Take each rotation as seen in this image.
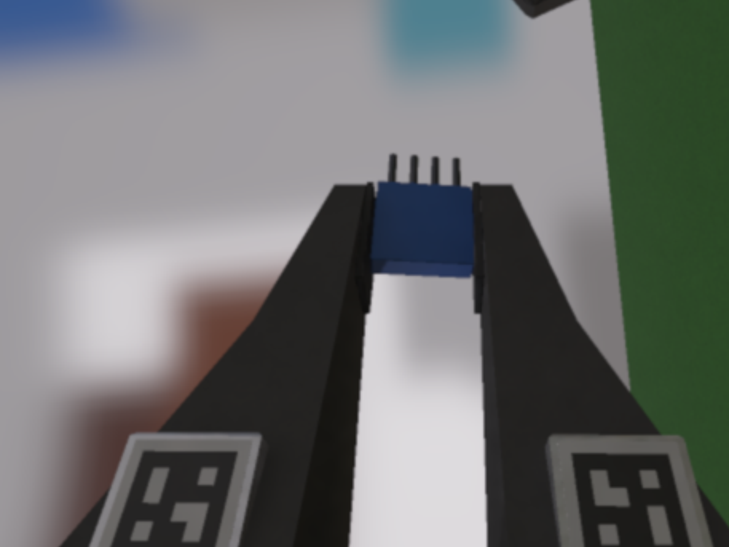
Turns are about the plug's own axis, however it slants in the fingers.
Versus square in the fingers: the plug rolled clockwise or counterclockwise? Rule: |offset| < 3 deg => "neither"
Clockwise

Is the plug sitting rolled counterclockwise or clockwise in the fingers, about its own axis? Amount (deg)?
Clockwise, 6 deg
